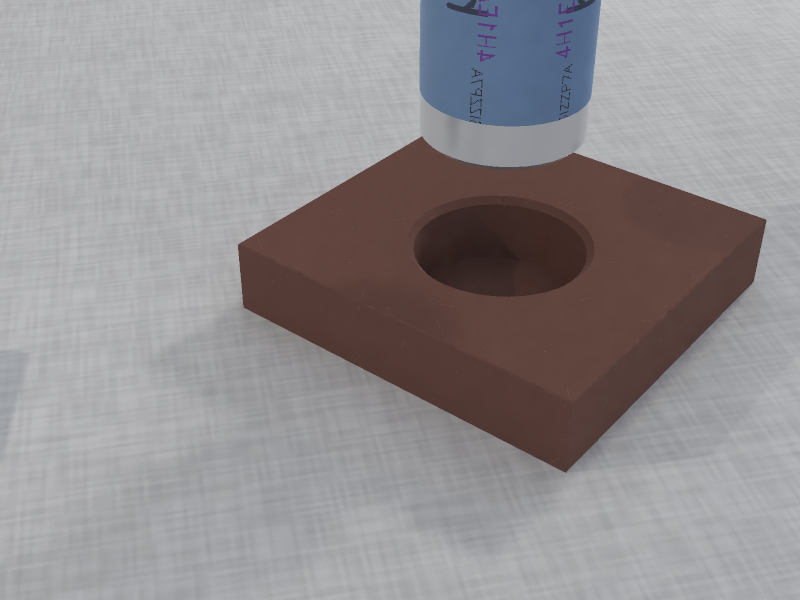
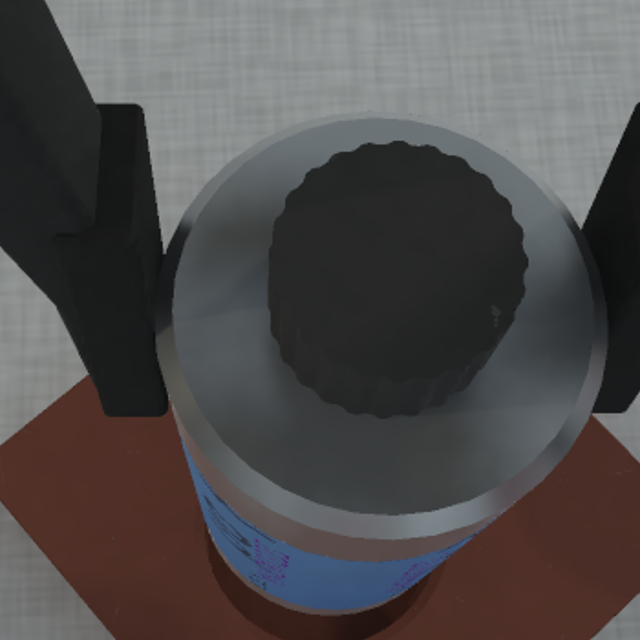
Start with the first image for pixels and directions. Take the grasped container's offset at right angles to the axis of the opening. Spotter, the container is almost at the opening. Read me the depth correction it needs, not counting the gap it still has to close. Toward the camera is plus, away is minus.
+1 mm
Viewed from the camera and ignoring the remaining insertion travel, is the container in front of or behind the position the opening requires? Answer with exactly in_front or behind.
behind
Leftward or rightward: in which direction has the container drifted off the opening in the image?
Leftward
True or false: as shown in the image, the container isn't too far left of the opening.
False
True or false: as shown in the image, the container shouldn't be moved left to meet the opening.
True
